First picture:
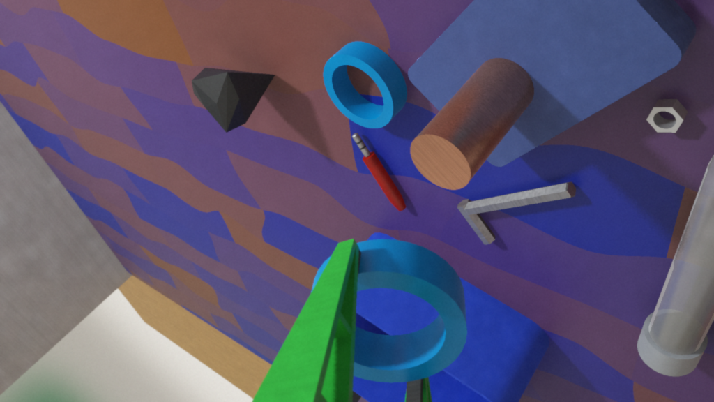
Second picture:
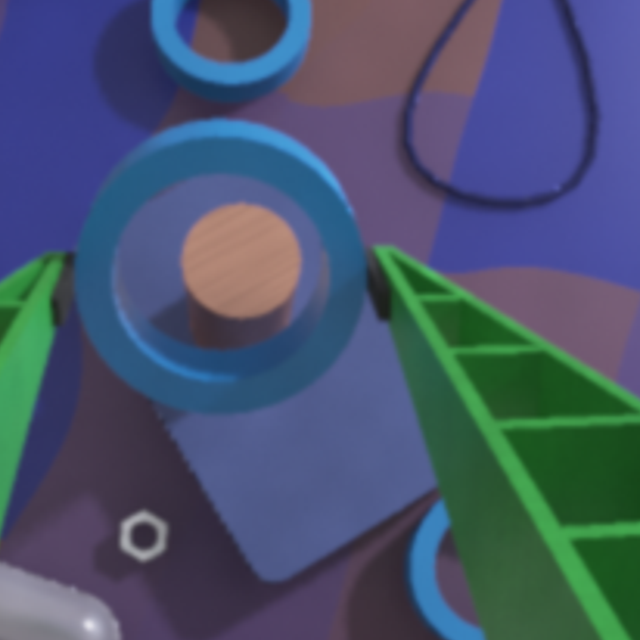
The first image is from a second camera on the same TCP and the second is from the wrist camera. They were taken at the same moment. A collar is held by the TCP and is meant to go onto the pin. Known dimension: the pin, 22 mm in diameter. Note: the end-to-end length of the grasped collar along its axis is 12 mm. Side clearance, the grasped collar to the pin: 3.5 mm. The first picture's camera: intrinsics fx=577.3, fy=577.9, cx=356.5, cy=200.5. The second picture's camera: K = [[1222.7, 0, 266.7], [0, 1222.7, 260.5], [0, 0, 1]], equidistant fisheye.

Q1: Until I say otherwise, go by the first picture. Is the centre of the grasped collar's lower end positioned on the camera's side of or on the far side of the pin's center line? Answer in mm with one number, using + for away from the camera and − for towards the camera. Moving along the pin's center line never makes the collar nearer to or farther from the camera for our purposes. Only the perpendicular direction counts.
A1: -8.1
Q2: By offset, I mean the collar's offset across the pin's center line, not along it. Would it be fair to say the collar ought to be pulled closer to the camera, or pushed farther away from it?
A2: pushed
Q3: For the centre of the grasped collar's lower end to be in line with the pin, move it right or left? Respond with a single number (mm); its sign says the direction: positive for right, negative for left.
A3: -12.4
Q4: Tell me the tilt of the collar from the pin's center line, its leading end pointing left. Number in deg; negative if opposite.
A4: 22
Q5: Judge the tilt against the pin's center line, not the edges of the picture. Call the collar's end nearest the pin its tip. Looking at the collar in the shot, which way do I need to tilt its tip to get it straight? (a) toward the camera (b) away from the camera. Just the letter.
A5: a
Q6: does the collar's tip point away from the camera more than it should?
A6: yes
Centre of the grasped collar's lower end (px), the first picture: [387, 297]
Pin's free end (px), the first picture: [439, 162]
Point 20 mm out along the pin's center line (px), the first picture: [405, 203]
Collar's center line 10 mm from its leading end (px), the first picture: [385, 326]
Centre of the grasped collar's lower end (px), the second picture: [220, 255]
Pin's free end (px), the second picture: [241, 260]
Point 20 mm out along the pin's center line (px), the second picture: [242, 226]
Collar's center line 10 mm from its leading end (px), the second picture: [220, 276]
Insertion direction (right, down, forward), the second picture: [-0.03, 0.28, 0.96]
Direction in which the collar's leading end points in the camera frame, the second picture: [-0.04, -0.29, 0.95]
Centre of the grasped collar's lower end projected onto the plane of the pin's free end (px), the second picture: [221, 336]
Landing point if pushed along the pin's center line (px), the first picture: [481, 174]
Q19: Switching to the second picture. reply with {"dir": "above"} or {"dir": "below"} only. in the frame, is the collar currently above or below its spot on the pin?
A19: {"dir": "below"}
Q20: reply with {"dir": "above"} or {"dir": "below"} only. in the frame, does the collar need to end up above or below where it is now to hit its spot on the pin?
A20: {"dir": "above"}
